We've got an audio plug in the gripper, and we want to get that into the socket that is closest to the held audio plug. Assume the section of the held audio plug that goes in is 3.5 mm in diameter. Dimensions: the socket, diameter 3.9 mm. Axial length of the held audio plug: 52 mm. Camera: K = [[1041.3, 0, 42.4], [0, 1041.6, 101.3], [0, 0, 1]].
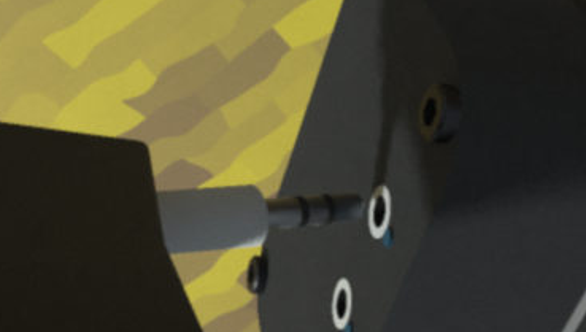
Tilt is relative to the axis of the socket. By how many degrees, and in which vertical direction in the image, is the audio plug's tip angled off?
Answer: 11° up
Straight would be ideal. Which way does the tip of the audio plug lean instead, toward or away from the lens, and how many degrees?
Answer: Away from the lens, 14°
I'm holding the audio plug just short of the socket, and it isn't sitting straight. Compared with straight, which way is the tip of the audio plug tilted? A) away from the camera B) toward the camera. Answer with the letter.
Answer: A
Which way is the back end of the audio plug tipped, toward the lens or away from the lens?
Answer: Toward the lens
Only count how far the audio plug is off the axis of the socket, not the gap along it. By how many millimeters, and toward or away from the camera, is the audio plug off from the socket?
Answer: 0.9 mm away from the camera.
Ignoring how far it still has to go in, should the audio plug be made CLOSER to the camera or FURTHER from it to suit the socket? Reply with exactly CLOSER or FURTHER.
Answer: CLOSER
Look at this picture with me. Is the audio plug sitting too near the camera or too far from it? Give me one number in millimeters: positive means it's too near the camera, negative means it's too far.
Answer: -0.9 mm
